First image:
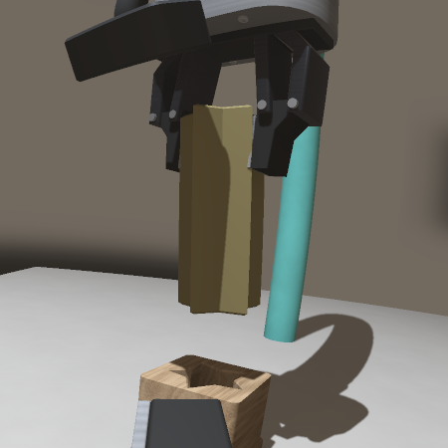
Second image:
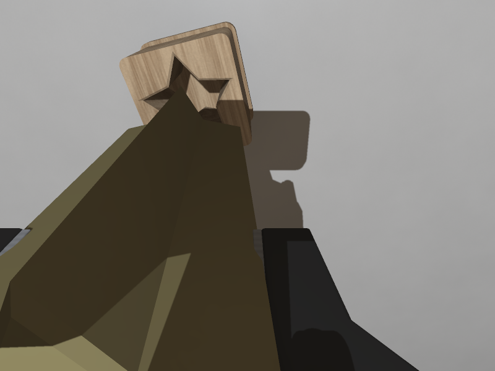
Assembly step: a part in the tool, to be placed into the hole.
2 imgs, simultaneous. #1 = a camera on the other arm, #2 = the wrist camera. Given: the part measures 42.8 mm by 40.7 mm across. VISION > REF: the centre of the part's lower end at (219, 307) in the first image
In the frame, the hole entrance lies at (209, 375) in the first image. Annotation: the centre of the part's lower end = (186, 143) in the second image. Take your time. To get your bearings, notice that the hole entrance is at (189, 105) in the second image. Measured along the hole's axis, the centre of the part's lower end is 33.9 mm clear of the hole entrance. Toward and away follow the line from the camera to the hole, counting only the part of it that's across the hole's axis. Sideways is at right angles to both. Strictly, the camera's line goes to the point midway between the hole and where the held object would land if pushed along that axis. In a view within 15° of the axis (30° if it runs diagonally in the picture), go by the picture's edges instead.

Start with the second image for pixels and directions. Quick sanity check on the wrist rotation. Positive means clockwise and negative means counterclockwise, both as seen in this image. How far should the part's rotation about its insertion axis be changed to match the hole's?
-13.0°

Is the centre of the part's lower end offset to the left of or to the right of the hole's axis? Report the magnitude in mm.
Right, 5.5 mm

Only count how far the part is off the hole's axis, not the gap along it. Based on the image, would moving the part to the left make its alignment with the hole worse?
No

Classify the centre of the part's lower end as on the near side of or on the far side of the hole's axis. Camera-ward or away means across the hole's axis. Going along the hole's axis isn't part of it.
Far side

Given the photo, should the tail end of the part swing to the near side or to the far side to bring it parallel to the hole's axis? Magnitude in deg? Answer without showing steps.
Far side, 5.8 degrees

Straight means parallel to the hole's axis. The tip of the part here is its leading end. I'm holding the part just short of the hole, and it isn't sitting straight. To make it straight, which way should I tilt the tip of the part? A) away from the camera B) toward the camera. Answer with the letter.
B
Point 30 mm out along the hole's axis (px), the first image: (216, 317)
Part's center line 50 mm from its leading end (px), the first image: (221, 208)
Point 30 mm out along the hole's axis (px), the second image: (178, 127)
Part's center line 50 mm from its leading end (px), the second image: (163, 209)
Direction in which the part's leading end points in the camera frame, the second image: [-0.05, -0.44, 0.90]
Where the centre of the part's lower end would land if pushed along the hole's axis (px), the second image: (197, 116)
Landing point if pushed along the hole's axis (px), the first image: (210, 371)
